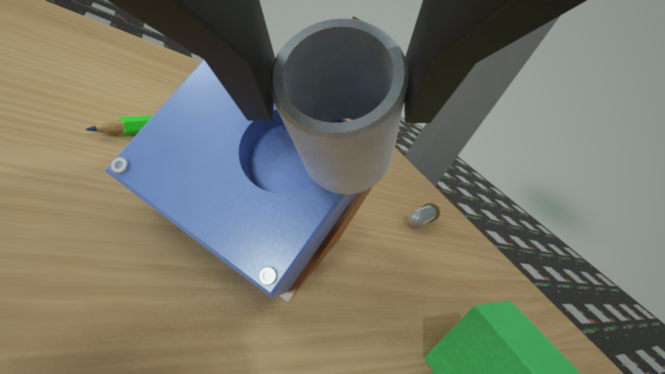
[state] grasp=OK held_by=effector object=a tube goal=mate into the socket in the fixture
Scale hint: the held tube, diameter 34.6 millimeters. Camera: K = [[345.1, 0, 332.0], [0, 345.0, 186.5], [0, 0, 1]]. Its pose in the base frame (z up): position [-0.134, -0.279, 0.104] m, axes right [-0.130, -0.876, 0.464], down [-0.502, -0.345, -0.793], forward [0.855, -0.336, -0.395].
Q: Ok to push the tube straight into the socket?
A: No. Swing the tube's rear end 4.1° to the right and 3.4° nearer to the camera, pivoting on its leading end. Shift the tube 24.2 mm to the left and 5.2 mm further from the camera. Then slide it straight in.
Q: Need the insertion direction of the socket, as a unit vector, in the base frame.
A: [0.70, -0.42, -0.57]
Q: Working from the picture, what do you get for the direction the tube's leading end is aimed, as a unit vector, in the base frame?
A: [0.66, -0.50, -0.56]
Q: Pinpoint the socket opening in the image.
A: x=283, y=149
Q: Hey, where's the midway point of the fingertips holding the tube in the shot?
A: x=339, y=91
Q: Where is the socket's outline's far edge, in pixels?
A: x=277, y=109
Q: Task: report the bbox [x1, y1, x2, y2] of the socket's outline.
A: [238, 108, 328, 193]
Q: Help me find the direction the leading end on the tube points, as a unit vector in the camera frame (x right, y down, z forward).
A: [0.09, 0.29, 0.95]
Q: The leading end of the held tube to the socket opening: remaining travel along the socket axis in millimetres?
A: 1.8 mm
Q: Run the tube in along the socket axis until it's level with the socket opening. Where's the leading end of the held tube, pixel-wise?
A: x=347, y=152
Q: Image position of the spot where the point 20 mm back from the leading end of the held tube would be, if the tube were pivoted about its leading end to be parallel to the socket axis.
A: x=349, y=129
